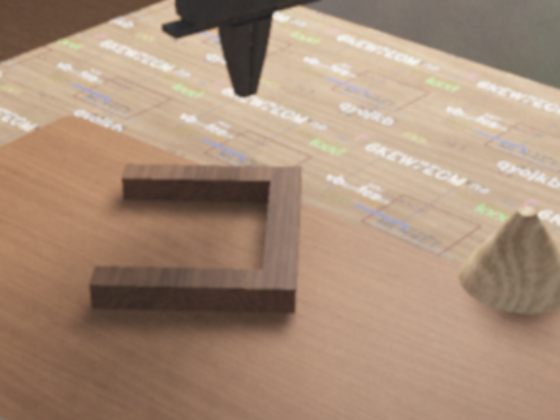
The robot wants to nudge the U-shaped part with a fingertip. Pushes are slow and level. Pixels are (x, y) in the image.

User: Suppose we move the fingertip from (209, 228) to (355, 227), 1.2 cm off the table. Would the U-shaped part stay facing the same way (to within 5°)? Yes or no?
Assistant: Yes
